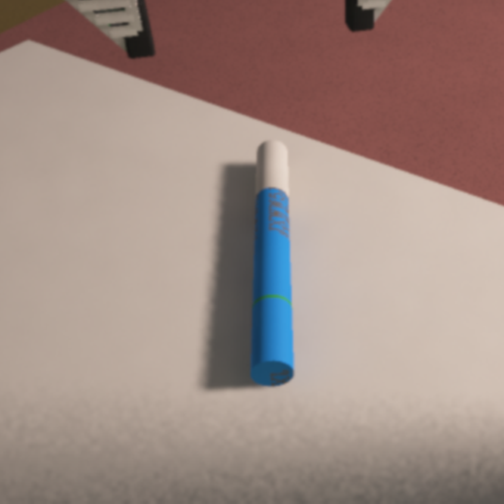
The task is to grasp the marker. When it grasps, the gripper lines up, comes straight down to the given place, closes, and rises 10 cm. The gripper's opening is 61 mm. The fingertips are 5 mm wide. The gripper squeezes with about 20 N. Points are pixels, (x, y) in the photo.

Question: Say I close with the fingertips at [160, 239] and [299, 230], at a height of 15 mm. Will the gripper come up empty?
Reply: Yes.
